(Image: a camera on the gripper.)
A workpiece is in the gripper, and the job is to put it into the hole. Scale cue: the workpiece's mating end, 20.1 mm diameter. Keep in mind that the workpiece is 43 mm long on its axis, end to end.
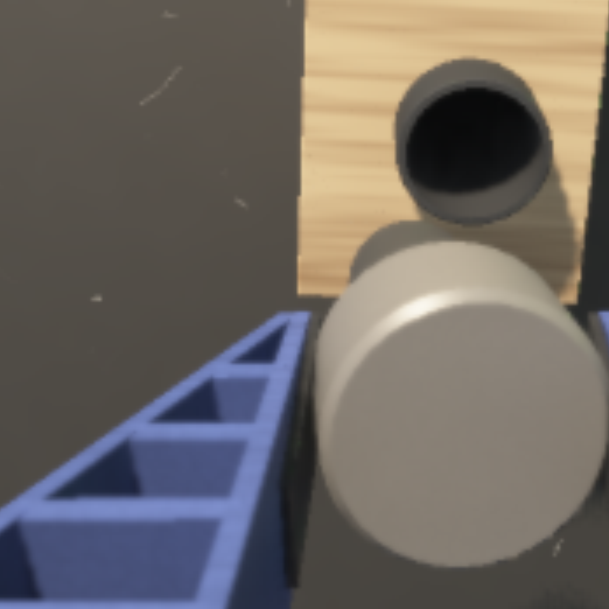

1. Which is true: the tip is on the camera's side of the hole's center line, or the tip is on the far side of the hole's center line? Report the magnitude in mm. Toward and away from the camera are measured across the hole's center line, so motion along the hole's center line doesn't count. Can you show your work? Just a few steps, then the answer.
Tip at [408, 277], hole at [474, 153]
Gap along the axis ≈ 18.2 mm
Pushed straight in, it lands at [404, 221]
Its miss has a component of 55.2 px away from the camera
Scale that way ≈ 6.29 px/mm
Offset = 55.2 / 6.29 = 8.8 mm
=> far side, 8.8 mm
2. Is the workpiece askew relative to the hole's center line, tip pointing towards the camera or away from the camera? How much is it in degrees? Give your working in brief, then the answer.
If it were straight, the workpiece would be seen about 27° from end-on
It's seen about 21° from end-on
Its back end leans 27 - 21 = 6° towards the camera, so its tip points away from the camera
=> away, 6°
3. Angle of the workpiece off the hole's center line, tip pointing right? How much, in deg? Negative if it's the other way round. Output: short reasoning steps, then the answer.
Tip at [408, 277]
30 mm back along its center line: [447, 376]
If it were straight, that would be at [418, 410]
The difference has a component of 34.3 px right
At about 9.57 px/mm, that's 34.3 / 9.57 = 3.6 mm
Its back end leans asin(3.6 / 30) = 7° that way, so its tip points left
=> -7
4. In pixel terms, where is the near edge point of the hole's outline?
[464, 88]
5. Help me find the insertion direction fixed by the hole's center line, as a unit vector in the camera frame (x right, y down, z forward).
[-0.05, -0.28, 0.96]
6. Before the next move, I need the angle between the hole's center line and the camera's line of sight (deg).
21°
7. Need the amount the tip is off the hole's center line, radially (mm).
14.7 mm
